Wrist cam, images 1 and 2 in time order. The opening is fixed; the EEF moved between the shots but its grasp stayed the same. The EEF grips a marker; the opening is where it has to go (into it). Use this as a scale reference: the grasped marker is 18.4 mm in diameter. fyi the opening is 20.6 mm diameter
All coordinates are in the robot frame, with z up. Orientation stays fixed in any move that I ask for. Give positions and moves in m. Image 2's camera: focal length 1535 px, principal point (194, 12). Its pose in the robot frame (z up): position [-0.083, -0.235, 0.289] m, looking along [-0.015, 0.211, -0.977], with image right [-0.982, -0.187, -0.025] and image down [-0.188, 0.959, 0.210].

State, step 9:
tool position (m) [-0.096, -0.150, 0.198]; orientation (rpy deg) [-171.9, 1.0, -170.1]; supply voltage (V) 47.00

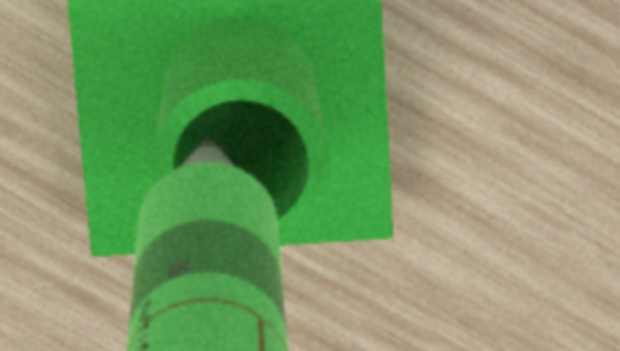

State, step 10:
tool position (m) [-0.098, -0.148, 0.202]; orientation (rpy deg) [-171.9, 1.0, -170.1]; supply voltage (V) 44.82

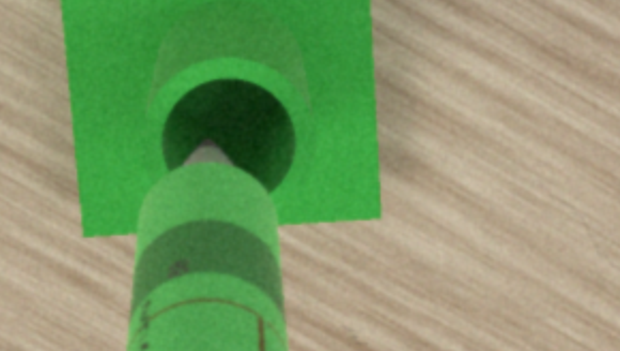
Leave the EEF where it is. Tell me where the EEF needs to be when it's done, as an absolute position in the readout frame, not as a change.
[-0.098, -0.148, 0.202]
